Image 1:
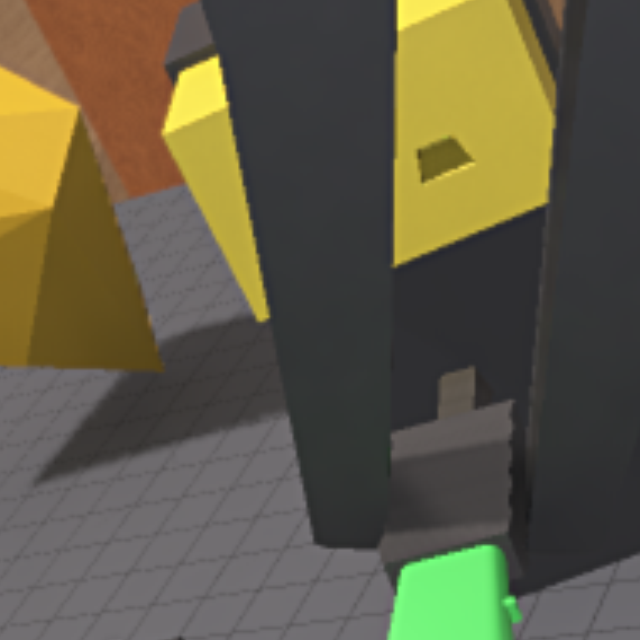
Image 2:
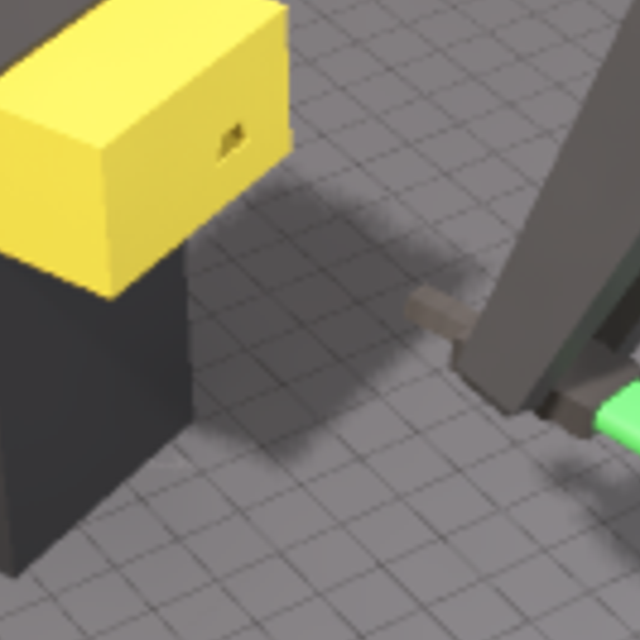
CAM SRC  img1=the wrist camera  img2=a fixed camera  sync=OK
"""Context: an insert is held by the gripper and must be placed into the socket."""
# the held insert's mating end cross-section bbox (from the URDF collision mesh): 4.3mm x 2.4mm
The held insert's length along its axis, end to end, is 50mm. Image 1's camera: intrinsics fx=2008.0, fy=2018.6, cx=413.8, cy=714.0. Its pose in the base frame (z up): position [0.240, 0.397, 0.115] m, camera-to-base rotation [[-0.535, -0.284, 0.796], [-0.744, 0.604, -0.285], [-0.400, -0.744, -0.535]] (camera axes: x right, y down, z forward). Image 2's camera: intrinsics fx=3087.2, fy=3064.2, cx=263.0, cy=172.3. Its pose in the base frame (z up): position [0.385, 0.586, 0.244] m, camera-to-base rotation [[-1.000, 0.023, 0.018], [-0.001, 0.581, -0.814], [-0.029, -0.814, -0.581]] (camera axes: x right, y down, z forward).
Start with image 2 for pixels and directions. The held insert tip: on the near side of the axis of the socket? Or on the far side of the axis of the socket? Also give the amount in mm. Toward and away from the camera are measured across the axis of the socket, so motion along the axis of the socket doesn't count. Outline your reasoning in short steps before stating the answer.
Image 2: tip at [415, 298], socket at [232, 141]
Image 1: tip at [462, 383], socket at [441, 158]
Let g be the gap along the axis, d the offset away from image 2's camera, and s the offset downward in image 2
s ≈ 8.3 mm
In image 2 it looks 23.8 mm out along the axis: 0.86 g + 0.5 d - 0.01 s = 23.8
In image 1 it looks 1.2 mm across the axis (right is positive): 0.94 d - 0.35 s = 1.2
Solving: g = 25.2 mm, d = 4.4 mm
Final answer: 4.4 mm to the far side
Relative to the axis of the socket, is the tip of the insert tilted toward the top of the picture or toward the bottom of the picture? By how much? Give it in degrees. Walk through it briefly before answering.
Tip at [415, 298]
20 mm back along its center line: [572, 381]
If it were straight, that would be at [581, 365]
The difference has a component of 17.6 px toward the bottom of the picture
At about 9.85 px/mm, that's 17.6 / 9.85 = 1.8 mm
Its tail end leans asin(1.8 / 20) = 5° that way, so its tip points toward the top of the picture
Final answer: 5° up
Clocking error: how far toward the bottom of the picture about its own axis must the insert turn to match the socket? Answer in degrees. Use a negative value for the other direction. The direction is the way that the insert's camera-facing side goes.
5
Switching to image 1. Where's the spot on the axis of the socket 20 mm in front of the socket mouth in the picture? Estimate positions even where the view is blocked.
[443, 248]
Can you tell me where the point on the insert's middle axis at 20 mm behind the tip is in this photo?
[455, 526]
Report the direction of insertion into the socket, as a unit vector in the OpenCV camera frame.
[0.00, -0.58, 0.81]
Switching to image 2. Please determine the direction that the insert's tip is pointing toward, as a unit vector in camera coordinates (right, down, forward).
[-0.77, -0.40, 0.50]
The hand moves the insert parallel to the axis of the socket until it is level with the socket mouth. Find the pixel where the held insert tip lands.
[222, 220]
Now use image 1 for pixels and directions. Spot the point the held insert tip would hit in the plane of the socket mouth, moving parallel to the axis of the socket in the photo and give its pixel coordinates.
[457, 258]
